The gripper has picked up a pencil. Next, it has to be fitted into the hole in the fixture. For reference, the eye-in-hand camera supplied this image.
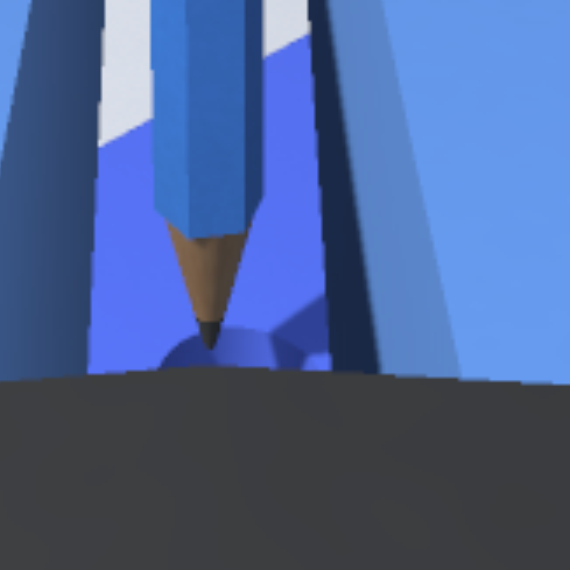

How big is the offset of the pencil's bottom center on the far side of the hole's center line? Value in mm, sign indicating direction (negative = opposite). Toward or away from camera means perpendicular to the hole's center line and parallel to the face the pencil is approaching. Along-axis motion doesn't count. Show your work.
Bottom at [210, 345], hole at [241, 393]
Gap along the axis ≈ 2.3 mm
Pushed straight in, it lands at [207, 372]
Its miss has a component of 16.0 px to the far side
Scale that way ≈ 11.41 px/mm
Offset = 16.0 / 11.41 = 1.4 mm
Answer: 1.4
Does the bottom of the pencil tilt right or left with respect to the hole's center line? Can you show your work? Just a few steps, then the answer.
Bottom at [210, 345]
20 mm back along its center line: [208, 97]
If it were straight, that would be at [237, 99]
The difference has a component of 28.8 px left
At about 15.67 px/mm, that's 28.8 / 15.67 = 1.8 mm
Its upper end leans asin(1.8 / 20) = 5° that way, so its bottom points right
Answer: right
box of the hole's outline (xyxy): [154, 327, 328, 464]
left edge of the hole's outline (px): [154, 381]
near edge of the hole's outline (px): [234, 463]
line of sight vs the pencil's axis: 47 degrees
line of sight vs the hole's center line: 45 degrees
